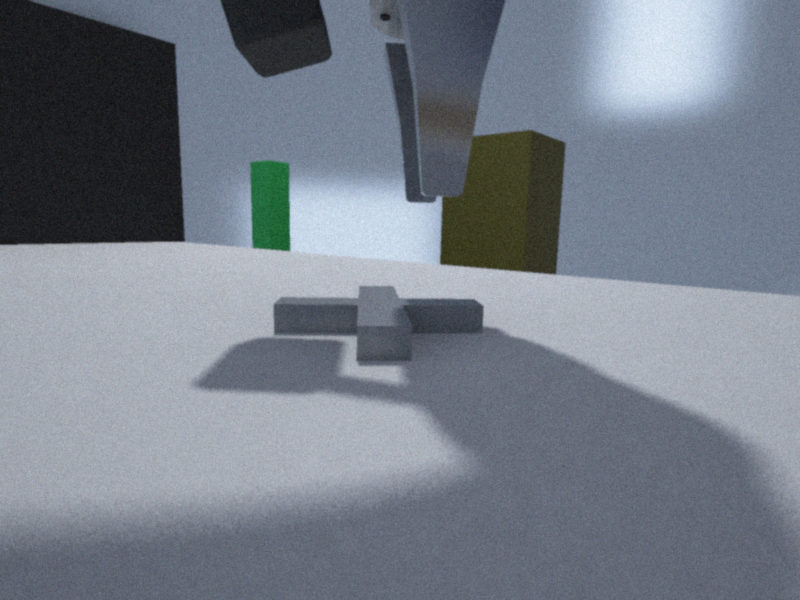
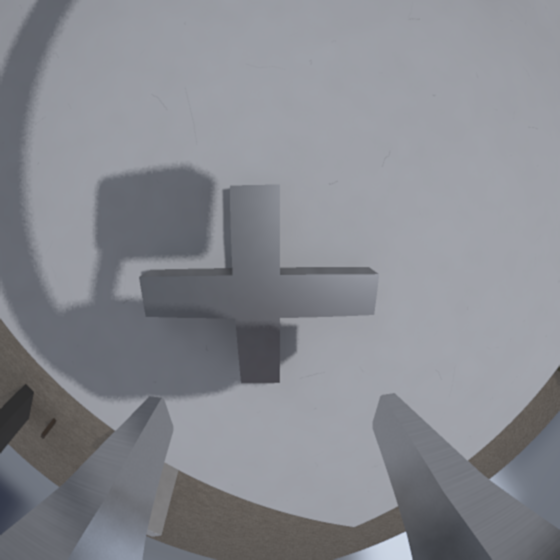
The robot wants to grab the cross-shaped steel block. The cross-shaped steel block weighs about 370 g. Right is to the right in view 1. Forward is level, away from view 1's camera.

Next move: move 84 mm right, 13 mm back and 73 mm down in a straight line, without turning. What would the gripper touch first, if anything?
The table
